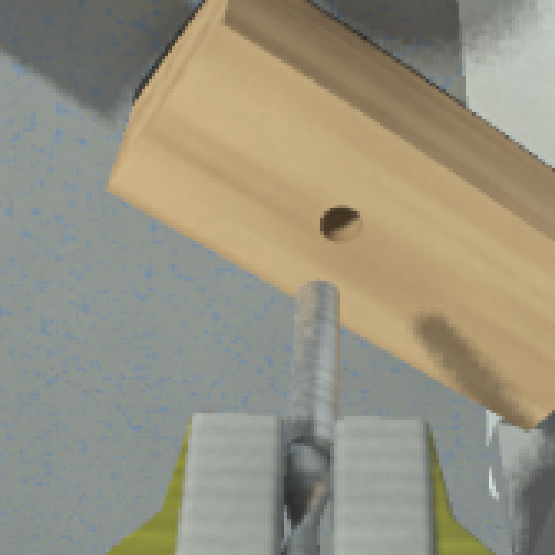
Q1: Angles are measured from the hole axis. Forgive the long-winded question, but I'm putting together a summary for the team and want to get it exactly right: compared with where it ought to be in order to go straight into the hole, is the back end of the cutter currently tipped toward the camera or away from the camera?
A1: Away
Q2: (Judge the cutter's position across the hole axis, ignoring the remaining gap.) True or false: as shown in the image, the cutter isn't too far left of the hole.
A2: False
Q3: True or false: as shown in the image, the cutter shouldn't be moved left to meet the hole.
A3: True
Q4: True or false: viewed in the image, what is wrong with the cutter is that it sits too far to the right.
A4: False
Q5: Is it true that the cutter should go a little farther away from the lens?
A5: Yes
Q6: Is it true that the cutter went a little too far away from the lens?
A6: No
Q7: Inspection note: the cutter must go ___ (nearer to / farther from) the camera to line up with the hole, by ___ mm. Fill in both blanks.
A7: Farther from, 2 mm
